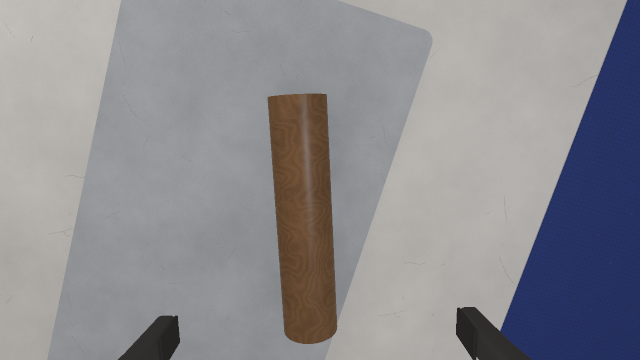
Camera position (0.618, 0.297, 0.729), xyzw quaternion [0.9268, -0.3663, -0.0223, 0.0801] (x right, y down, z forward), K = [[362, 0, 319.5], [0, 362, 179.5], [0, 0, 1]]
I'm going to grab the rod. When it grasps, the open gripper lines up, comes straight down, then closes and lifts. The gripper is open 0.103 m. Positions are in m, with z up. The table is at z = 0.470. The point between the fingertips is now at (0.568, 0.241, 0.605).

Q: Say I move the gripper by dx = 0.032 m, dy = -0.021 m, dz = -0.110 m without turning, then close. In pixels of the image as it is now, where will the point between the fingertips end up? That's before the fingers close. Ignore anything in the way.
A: (372, 224)

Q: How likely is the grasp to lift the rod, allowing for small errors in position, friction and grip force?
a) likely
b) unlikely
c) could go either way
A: b
